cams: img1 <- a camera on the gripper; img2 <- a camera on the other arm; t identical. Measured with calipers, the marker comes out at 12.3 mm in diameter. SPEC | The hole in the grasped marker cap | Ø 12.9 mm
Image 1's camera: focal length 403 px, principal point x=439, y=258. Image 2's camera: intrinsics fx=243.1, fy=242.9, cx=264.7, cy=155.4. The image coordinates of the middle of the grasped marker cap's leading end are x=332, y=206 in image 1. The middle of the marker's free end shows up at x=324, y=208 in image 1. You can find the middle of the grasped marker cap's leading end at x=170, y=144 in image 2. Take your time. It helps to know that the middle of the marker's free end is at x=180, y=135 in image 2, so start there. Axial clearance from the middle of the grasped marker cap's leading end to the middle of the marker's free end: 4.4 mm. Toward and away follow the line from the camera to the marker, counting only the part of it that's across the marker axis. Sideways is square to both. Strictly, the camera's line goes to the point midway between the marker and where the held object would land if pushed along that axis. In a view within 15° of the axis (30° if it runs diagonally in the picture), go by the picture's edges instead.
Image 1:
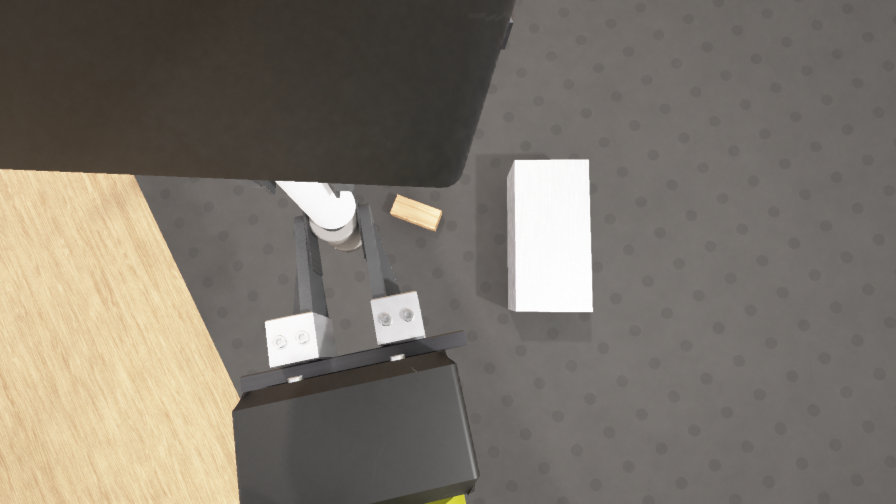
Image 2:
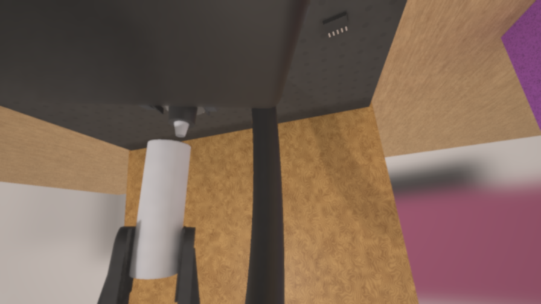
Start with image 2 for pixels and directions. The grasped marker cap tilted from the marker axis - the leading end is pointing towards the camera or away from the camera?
towards
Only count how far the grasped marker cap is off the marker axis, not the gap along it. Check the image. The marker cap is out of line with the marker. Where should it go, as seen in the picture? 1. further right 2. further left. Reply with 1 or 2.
1
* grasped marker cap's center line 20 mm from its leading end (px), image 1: x=319, y=187
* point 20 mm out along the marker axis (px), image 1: x=310, y=194
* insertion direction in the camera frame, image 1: [-0.05, 0.11, 0.99]
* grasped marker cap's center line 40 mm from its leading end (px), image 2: x=157, y=245
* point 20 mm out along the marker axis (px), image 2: x=175, y=182
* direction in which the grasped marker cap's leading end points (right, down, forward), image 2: [0.03, -0.98, 0.22]
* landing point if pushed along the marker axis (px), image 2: x=171, y=134
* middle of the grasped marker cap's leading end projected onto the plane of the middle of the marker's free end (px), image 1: x=334, y=209
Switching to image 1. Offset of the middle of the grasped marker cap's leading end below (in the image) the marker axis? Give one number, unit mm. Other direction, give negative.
0
